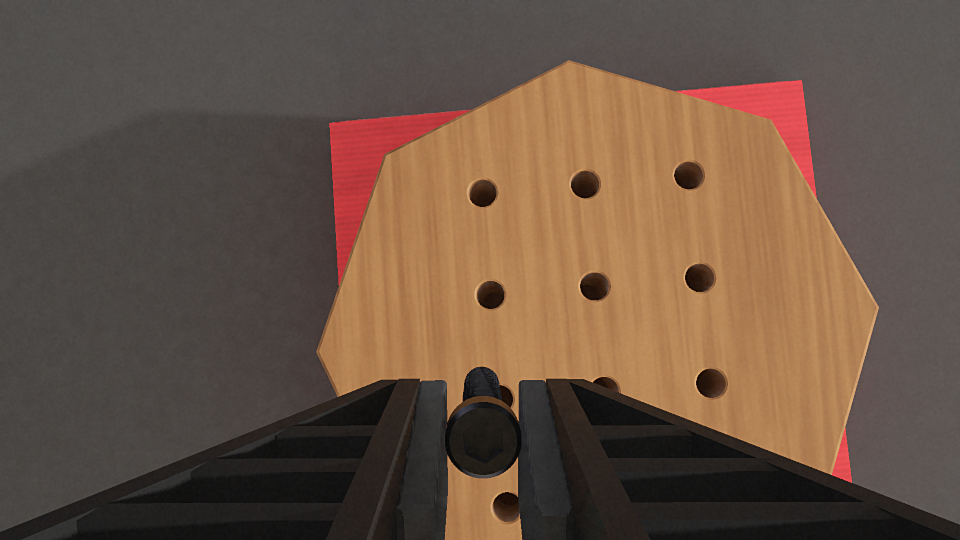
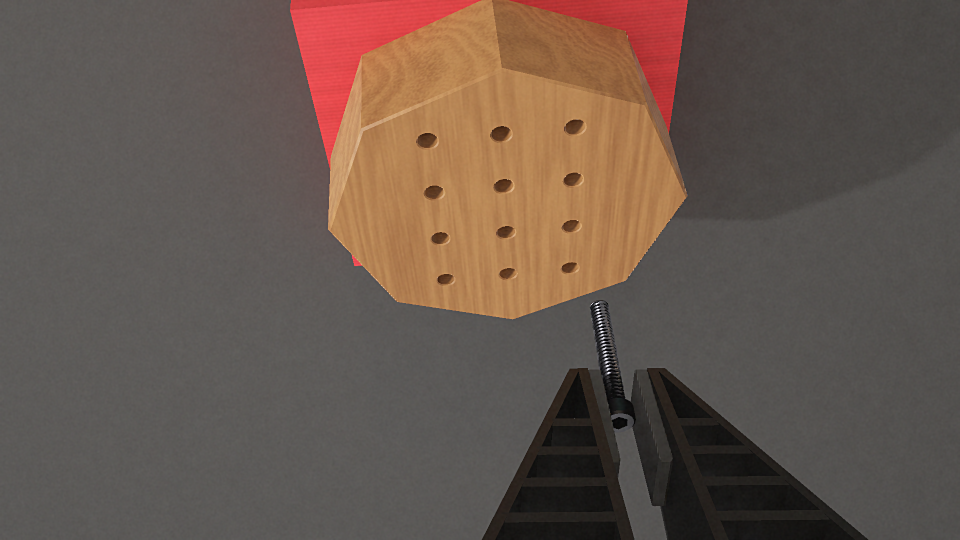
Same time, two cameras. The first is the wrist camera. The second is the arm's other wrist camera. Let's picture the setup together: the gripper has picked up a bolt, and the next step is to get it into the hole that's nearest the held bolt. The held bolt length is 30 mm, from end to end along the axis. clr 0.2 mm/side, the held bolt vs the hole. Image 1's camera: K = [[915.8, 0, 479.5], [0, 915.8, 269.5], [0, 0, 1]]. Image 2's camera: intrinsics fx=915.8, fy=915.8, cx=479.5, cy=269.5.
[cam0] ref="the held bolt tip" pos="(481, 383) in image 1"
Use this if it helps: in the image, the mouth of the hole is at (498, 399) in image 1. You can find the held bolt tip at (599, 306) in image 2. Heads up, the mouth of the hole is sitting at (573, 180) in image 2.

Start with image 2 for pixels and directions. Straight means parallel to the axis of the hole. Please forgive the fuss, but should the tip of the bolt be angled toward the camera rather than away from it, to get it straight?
Yes

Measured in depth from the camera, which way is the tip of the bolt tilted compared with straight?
Away from the camera
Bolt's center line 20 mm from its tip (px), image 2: (611, 380)

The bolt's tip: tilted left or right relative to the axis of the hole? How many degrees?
1° right

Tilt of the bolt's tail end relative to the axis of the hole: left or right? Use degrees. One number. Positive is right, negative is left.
-1
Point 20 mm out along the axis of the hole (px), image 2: (586, 247)
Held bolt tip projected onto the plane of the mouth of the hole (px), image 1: (493, 382)
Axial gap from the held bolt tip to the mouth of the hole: 3.4 cm

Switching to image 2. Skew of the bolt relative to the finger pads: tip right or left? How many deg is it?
0°

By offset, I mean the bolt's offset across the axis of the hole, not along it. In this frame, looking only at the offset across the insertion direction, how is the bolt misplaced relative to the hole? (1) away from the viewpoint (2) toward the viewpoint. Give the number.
1

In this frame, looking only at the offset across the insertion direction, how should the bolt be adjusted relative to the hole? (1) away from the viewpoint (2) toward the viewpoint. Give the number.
2
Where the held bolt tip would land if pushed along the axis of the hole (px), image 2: (575, 187)
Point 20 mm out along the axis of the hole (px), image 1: (493, 402)
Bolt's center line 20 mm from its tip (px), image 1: (482, 417)

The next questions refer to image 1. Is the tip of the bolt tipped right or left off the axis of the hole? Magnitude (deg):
3° left

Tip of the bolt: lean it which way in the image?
Right
